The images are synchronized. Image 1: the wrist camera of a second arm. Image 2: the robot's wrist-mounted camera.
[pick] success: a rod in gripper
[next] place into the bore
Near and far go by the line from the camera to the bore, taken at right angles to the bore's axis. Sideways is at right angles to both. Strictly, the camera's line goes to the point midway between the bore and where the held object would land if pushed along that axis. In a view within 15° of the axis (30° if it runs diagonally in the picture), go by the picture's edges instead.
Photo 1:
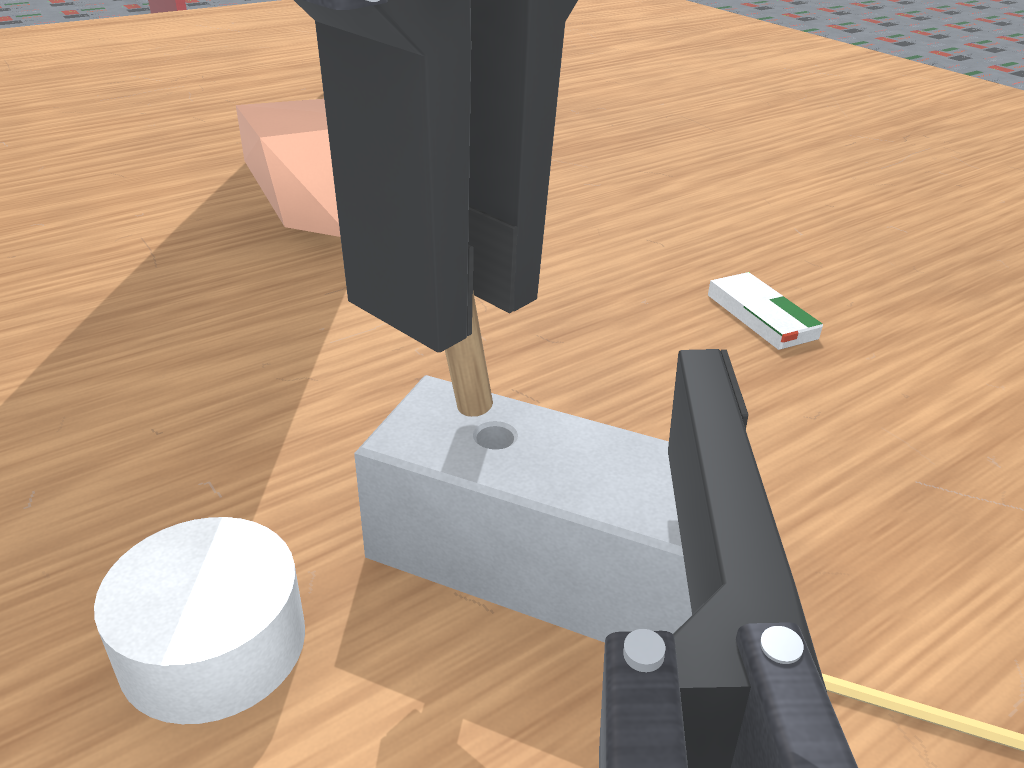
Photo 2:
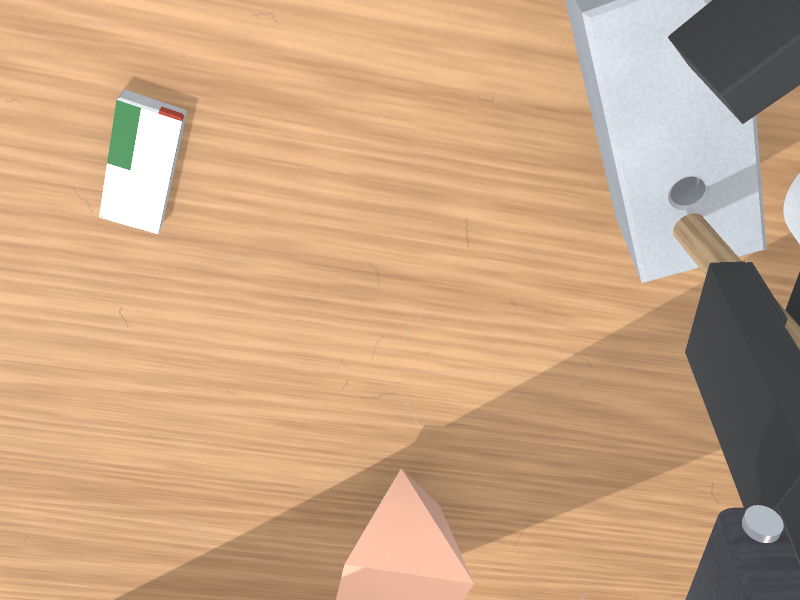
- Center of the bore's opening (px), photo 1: (495, 435)
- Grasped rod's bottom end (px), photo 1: (475, 407)
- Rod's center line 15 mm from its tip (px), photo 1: (464, 352)
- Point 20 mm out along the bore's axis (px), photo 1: (497, 352)
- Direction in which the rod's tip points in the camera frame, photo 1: [0.11, 0.73, 0.68]
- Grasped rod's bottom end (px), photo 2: (686, 224)
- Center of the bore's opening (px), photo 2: (688, 193)
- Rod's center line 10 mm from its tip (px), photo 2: (708, 250)
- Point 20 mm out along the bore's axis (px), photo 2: (717, 245)
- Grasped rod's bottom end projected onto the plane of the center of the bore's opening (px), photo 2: (681, 215)
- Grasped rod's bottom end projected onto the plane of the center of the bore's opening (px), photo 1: (475, 421)
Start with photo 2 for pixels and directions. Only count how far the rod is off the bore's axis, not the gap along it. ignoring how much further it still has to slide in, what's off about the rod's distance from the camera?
it's too far
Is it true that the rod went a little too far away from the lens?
Yes
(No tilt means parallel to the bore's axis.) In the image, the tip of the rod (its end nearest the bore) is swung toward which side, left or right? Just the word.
left
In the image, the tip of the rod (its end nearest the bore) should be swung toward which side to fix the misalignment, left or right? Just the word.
right
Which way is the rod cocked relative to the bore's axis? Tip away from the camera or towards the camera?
Towards
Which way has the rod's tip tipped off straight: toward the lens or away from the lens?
Toward the lens, by 7°.
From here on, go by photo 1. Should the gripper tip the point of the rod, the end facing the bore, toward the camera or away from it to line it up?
Toward the camera
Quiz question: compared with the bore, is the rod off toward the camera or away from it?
Away from it
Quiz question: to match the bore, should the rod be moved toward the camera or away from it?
Toward it
